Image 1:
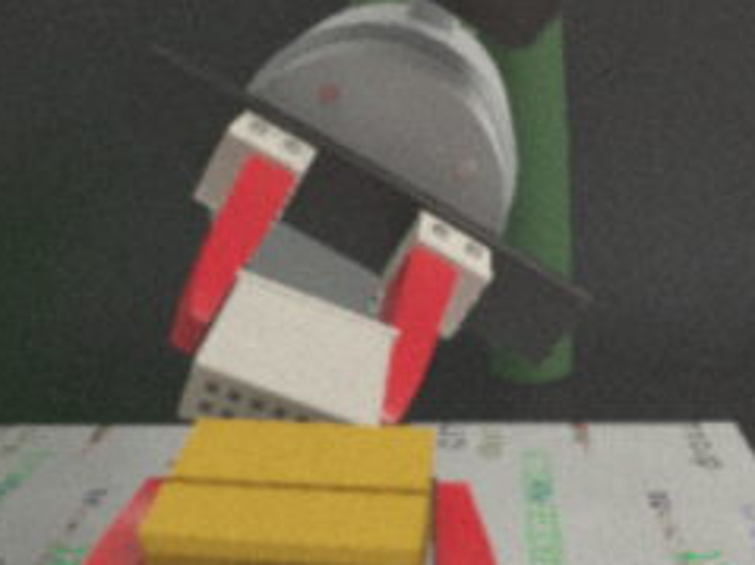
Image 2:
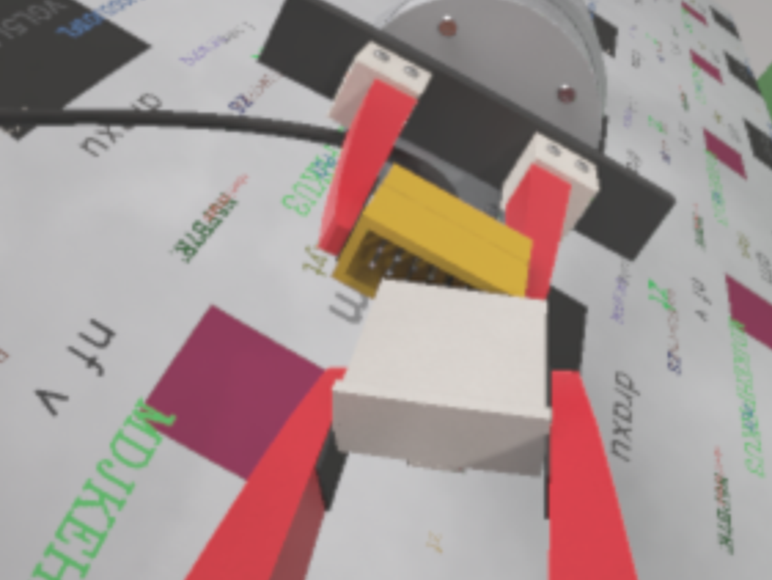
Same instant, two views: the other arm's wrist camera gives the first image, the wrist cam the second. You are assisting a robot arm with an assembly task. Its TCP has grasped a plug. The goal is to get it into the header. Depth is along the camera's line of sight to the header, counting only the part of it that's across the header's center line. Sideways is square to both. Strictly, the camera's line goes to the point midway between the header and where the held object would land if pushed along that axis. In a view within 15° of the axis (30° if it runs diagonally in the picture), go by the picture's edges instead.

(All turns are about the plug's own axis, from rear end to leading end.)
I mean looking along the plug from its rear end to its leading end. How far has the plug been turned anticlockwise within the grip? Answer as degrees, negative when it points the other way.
-8
